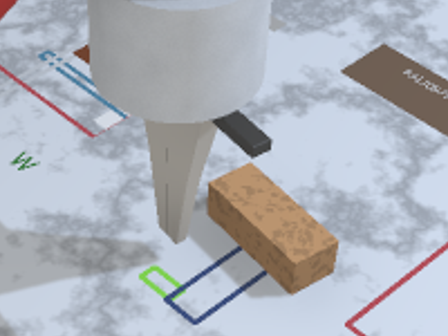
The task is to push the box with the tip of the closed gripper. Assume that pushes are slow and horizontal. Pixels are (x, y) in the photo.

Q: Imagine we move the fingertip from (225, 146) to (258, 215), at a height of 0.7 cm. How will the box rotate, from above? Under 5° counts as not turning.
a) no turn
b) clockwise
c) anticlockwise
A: a
